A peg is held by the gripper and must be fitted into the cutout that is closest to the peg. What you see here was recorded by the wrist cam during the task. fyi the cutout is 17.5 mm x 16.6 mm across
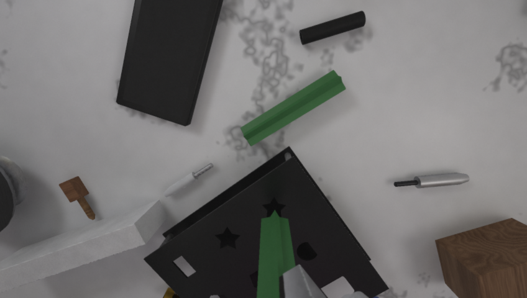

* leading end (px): [274, 222]
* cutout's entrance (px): [274, 208]
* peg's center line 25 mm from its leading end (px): [275, 247]
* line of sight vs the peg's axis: 31 degrees
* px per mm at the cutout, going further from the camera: 1.3
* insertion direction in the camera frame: [0.02, -0.23, 0.97]
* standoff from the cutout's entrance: 18.1 mm
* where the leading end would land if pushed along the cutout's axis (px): [274, 208]
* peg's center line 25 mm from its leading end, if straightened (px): [275, 247]
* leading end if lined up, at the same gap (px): [274, 222]
